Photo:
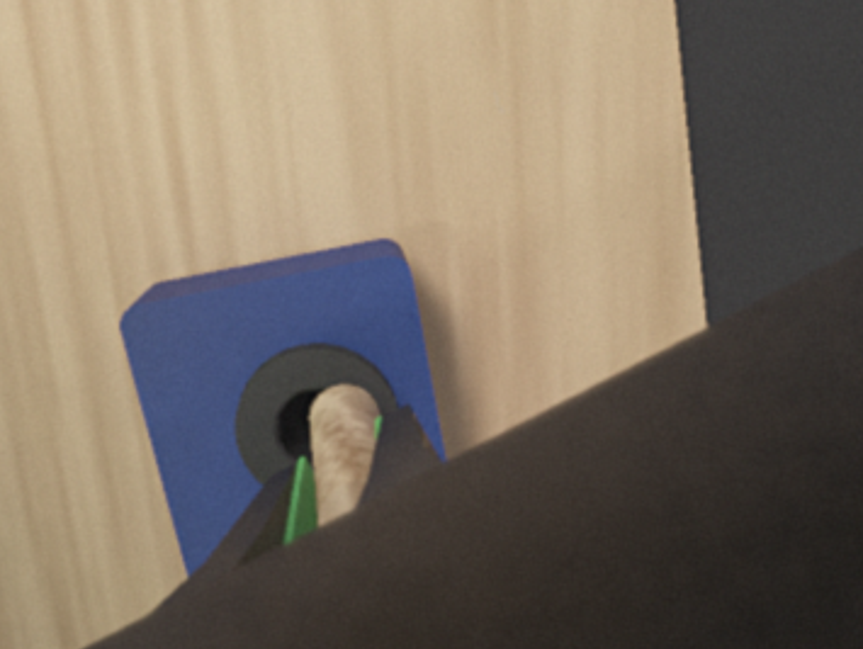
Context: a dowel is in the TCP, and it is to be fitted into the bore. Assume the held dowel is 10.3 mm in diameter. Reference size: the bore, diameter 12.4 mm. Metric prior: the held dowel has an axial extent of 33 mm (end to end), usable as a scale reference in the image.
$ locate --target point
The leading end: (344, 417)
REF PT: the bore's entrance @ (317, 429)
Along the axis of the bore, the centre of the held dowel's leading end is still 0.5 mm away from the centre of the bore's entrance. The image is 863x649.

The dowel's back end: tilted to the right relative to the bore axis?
yes
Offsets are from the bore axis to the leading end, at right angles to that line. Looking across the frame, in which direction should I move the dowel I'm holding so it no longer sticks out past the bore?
To the left.
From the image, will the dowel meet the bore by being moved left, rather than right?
Yes
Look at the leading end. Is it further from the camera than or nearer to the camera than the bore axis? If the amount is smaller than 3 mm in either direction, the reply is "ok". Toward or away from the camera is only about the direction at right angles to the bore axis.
ok
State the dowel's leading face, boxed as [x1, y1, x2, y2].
[310, 385, 378, 449]
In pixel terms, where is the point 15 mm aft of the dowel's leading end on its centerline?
(351, 457)
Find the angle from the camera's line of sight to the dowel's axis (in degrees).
21
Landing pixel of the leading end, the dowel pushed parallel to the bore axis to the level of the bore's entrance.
(344, 416)
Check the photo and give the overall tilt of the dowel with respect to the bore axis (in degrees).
4
